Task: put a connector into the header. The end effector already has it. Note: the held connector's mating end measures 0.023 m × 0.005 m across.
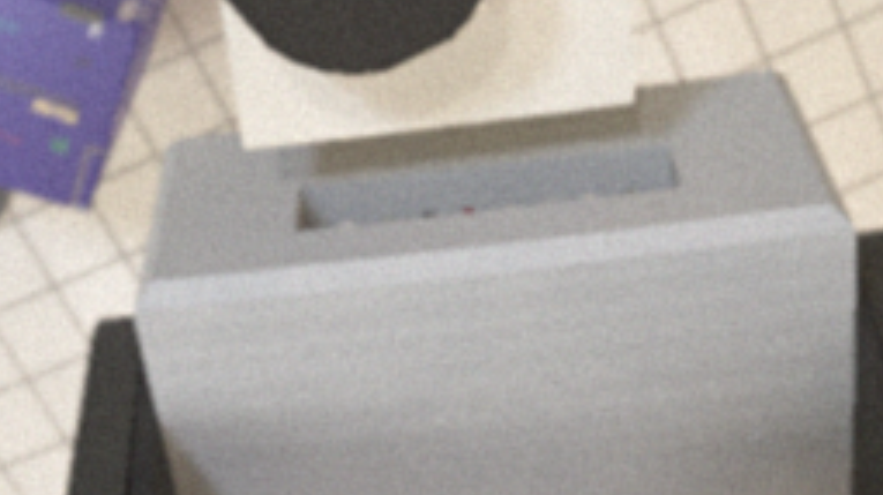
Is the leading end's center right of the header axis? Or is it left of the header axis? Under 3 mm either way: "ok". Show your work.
Leading end at [435, 105], header at [486, 187]
Gap along the axis ≈ 5.9 mm
Pushed straight in, it lands at [446, 189]
Its miss has a component of 39.7 px left
Scale that way ≈ 16.37 px/mm
Offset = 39.7 / 16.37 = 2.4 mm
Final answer: ok

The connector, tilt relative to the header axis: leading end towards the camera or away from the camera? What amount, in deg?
8° away

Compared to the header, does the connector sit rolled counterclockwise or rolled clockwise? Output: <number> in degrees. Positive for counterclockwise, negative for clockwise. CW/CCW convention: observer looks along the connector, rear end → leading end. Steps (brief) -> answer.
Across its leading end, its midline runs from [244, 127] to [625, 82]
Matched to the header, that would run from [244, 121] to [627, 88]
So it's rolled about 3° counterclockwise
Final answer: 3

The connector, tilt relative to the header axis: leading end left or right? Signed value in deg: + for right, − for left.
-2

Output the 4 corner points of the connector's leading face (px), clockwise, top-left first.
[243, 103], [617, 59], [633, 106], [245, 152]

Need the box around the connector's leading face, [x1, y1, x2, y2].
[243, 59, 633, 152]

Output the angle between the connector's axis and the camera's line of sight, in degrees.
54

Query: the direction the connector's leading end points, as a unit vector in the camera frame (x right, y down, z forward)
[0.07, 0.83, 0.55]

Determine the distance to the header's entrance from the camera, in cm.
10.9 cm

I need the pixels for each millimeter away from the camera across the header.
8.3
